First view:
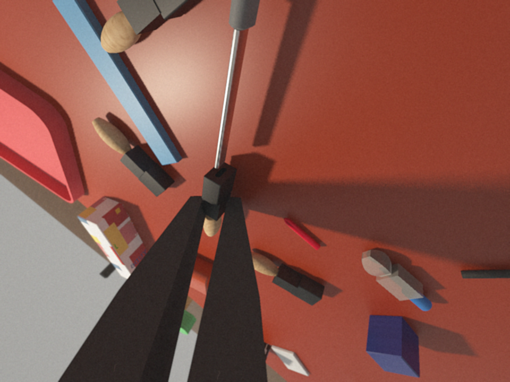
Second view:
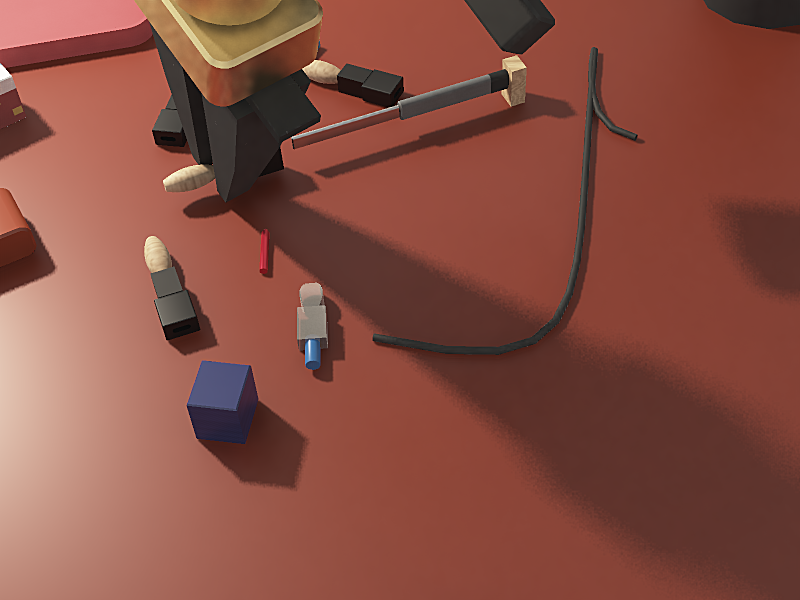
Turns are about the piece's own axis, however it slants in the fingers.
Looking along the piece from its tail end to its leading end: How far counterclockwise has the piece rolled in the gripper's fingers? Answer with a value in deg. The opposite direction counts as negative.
25.5
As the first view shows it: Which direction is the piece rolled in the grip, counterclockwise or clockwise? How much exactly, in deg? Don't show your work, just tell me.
clockwise, 25.5°
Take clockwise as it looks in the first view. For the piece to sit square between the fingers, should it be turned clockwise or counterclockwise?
counterclockwise
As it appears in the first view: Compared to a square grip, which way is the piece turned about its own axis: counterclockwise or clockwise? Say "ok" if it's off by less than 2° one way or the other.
clockwise
